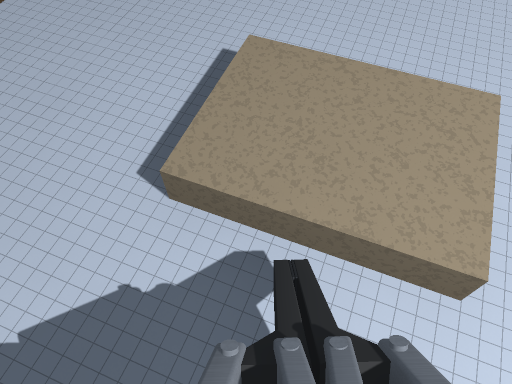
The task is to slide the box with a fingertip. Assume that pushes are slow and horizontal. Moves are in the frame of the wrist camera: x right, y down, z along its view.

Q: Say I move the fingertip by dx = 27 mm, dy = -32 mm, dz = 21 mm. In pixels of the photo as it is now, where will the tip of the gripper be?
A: (347, 194)

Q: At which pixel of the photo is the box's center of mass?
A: (338, 146)

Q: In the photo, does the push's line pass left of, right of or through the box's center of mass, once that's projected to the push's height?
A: Right of it

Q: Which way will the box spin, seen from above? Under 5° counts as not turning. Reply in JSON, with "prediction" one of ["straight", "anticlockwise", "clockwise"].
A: {"prediction": "anticlockwise"}
